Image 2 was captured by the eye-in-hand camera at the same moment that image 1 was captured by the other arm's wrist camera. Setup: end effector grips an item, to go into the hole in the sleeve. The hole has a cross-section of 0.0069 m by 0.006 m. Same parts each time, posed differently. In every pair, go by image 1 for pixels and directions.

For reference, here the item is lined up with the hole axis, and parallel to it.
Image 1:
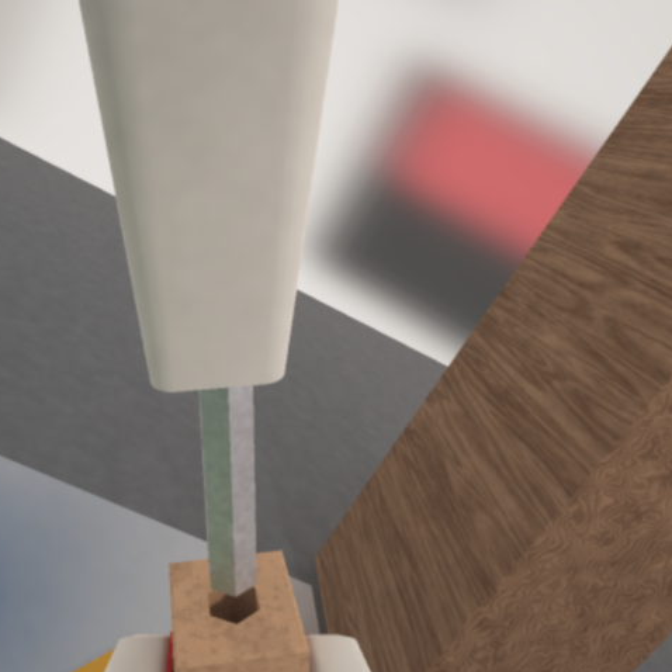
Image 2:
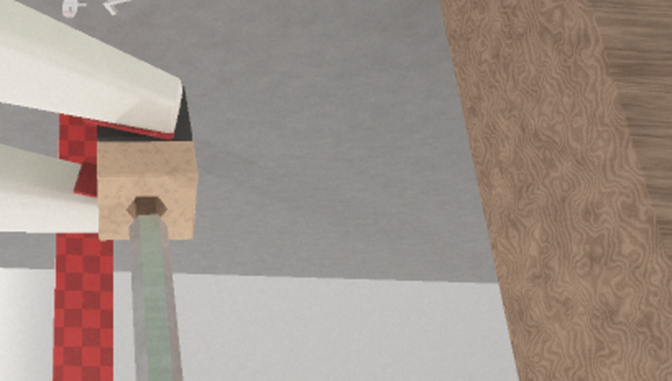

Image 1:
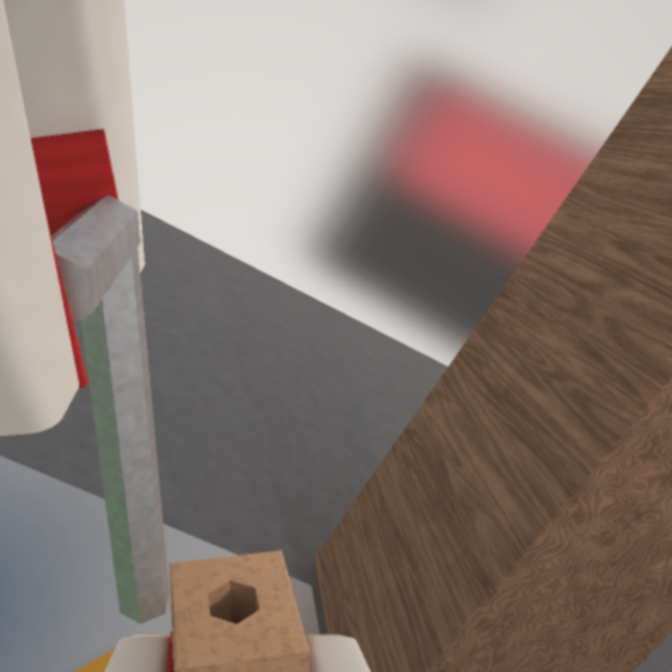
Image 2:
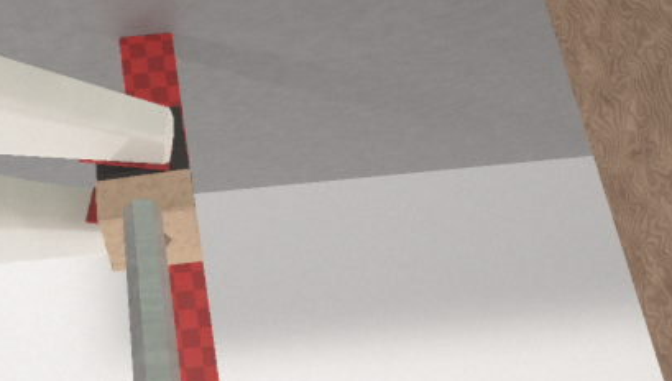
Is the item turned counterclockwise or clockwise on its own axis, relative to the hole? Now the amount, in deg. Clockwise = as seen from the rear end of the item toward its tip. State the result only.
10° clockwise
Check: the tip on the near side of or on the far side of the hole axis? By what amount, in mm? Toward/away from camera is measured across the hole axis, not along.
0.3 mm to the near side
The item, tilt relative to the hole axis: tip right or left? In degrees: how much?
0°
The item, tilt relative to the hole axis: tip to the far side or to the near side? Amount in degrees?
0°
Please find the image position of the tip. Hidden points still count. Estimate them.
[145, 605]
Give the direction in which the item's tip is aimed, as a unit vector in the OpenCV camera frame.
[0.03, 0.92, 0.40]

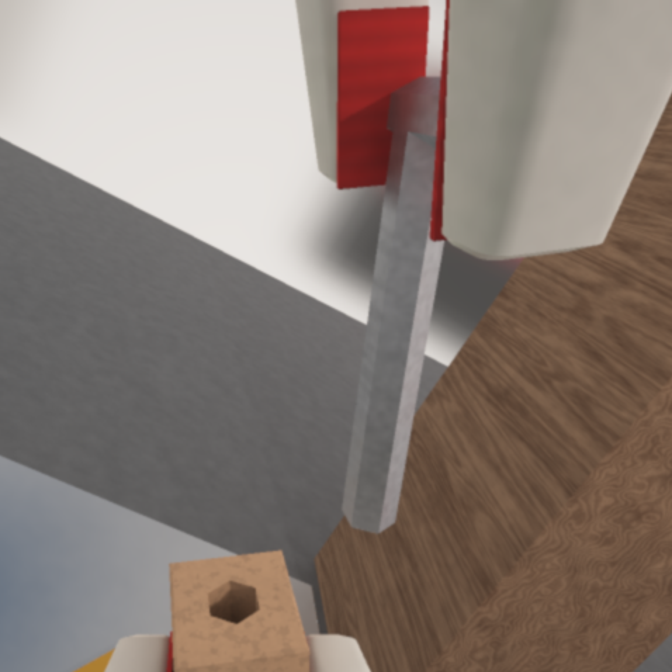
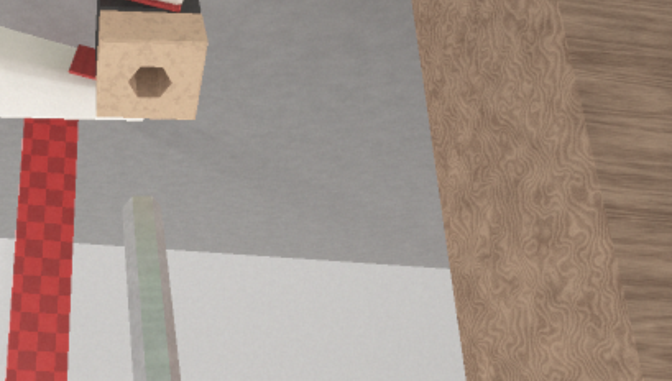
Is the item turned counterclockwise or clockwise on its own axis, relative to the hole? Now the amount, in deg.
4° counterclockwise
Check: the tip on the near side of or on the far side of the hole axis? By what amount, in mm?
3.2 mm to the far side
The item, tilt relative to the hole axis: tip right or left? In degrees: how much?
4° left
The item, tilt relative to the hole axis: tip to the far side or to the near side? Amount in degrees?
2° to the near side
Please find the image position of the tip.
[367, 518]
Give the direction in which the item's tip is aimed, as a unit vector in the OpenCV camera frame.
[-0.05, 0.93, 0.37]

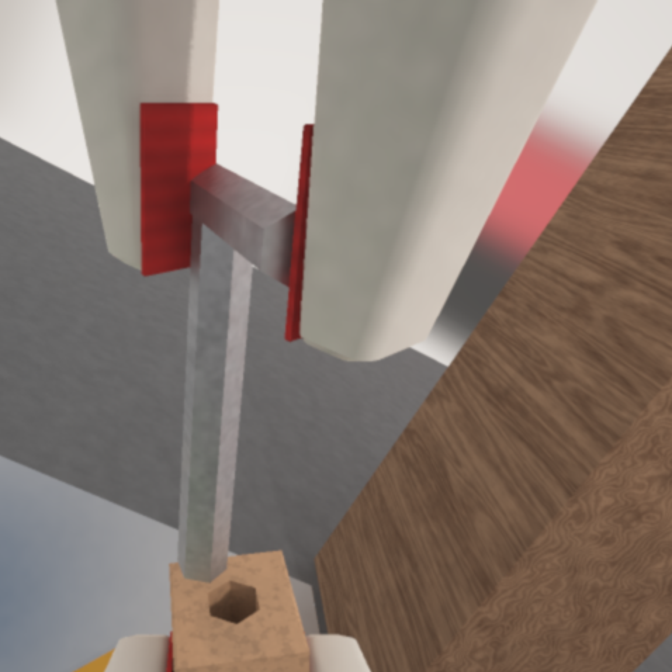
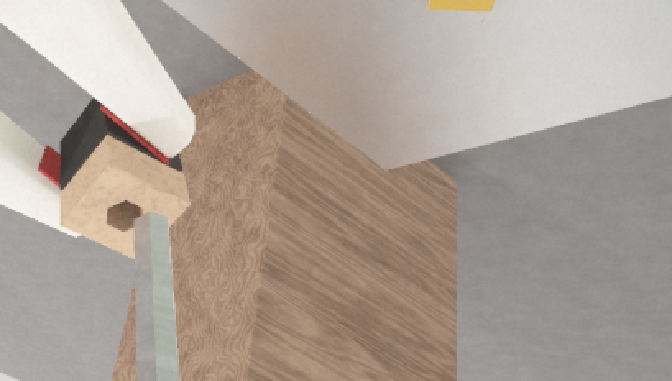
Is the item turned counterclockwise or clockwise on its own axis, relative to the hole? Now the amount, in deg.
13° counterclockwise
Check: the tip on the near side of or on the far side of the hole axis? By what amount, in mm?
2.3 mm to the far side
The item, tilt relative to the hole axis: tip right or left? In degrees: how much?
6° left
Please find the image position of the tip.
[201, 567]
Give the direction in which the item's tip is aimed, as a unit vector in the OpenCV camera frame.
[-0.07, 0.91, 0.40]

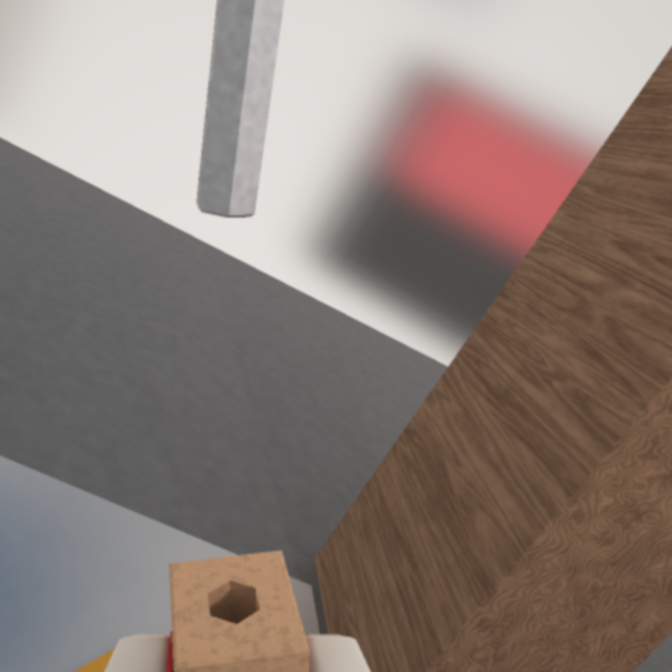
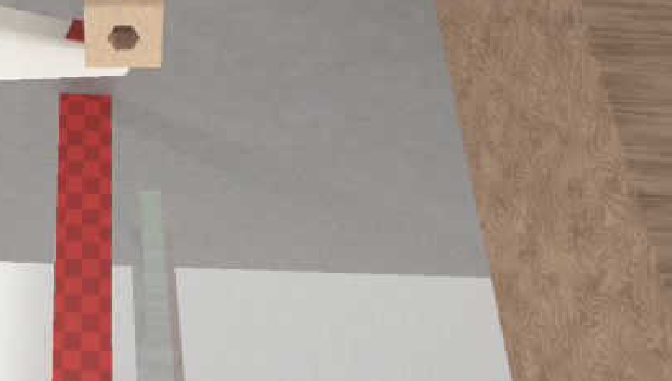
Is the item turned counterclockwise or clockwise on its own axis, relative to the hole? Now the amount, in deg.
0°
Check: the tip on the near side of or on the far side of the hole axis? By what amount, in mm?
2.8 mm to the far side
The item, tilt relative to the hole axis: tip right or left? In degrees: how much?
9° left
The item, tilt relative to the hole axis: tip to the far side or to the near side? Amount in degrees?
1° to the near side
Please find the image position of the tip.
[224, 211]
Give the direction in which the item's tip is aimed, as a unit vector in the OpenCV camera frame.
[-0.13, 0.92, 0.38]

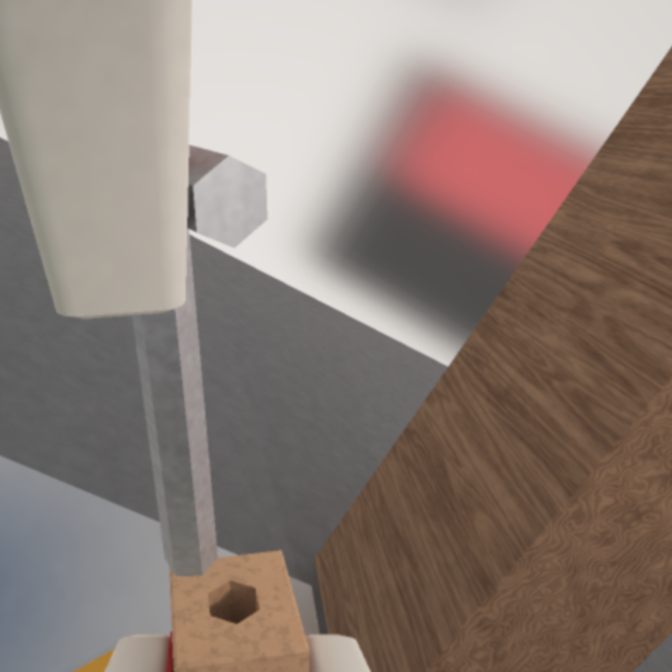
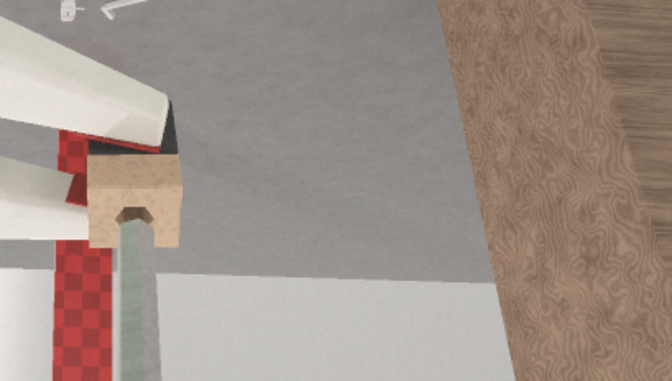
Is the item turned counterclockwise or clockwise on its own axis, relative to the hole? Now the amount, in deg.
20° counterclockwise
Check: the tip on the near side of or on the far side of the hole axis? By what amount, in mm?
0.4 mm to the near side
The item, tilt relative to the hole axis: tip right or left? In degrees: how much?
2° right
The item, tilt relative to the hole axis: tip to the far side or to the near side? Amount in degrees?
1° to the far side
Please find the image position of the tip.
[191, 560]
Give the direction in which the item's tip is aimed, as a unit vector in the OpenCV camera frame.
[0.05, 0.90, 0.43]
